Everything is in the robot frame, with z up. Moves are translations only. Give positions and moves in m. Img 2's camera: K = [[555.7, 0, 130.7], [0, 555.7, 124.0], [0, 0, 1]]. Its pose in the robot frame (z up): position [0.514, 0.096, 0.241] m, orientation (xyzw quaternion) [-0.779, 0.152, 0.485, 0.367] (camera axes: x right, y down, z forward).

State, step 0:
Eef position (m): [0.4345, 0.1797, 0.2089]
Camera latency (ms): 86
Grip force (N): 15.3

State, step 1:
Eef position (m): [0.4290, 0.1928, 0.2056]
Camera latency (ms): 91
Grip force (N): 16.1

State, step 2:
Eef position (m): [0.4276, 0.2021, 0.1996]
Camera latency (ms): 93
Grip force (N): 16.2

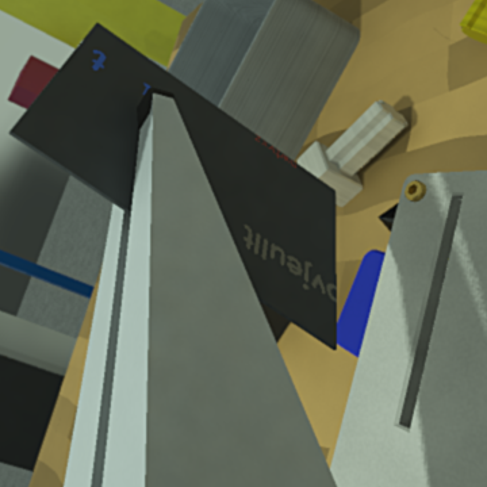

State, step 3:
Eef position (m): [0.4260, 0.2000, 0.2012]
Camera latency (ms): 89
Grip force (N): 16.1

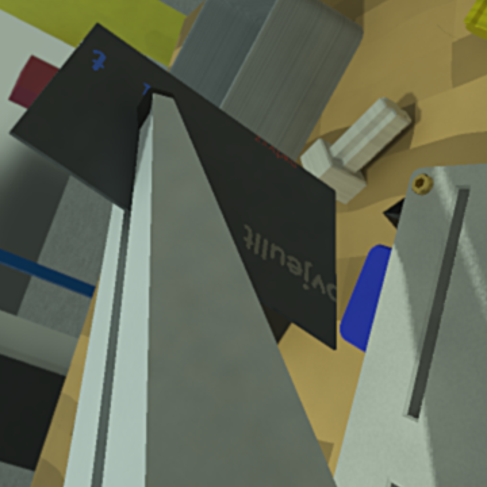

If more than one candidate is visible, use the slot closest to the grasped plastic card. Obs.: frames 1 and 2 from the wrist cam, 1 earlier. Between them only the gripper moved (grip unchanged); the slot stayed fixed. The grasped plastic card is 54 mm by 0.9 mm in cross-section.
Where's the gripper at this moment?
[0.4260, 0.2000, 0.2012]
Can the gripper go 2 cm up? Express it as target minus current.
[0.0000, 0.0000, 0.0200]
